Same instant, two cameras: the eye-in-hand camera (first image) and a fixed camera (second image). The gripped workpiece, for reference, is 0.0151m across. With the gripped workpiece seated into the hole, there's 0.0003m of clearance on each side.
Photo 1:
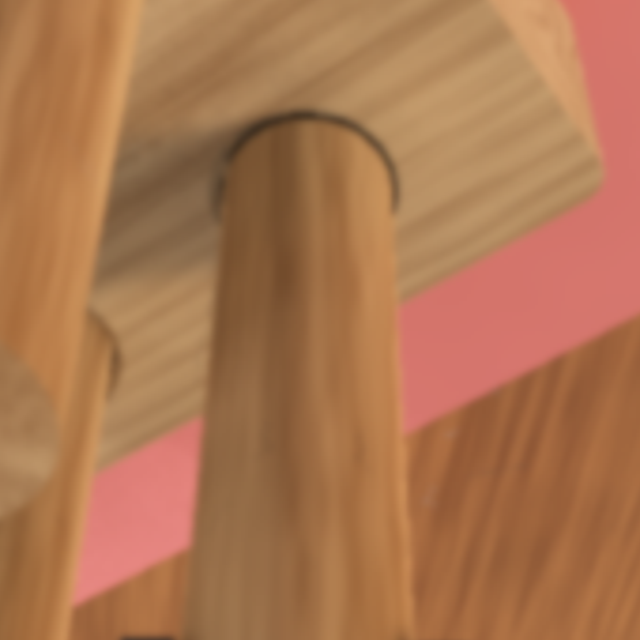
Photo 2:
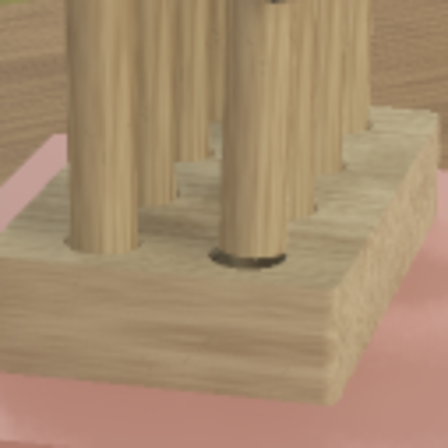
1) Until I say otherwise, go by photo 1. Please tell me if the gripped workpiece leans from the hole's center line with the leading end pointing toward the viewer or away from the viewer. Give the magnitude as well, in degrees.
away, 2 deg
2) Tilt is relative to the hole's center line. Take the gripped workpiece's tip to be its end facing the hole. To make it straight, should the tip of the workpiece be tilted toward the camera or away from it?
The tip should be tilted 2° toward the camera.
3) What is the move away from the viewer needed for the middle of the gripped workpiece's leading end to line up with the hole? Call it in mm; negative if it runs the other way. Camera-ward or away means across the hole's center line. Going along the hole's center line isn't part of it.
1.1
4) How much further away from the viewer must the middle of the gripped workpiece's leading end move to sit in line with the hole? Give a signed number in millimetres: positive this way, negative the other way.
1.1
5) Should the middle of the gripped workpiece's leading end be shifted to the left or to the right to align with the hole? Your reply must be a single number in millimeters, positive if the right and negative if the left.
-0.4
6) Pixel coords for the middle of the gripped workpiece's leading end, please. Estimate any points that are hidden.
(307, 194)
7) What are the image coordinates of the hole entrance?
(303, 193)
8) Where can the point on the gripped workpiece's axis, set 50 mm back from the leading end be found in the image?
(298, 580)
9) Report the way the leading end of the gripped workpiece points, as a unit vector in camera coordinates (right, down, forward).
[0.03, -0.66, 0.75]
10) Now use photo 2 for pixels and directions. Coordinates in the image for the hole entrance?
(247, 255)
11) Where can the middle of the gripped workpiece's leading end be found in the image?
(252, 247)
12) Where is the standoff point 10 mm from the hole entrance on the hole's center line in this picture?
(248, 213)
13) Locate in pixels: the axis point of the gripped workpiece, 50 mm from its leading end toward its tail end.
(260, 30)
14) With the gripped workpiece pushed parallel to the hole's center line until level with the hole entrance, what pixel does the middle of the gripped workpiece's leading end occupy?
(252, 255)
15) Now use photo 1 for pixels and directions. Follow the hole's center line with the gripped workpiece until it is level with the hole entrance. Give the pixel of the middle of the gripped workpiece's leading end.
(308, 183)
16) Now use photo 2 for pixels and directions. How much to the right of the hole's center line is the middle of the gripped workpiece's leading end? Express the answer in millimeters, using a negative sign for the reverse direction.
1.1
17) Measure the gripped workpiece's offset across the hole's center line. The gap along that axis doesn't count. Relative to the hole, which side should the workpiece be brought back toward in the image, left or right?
Left
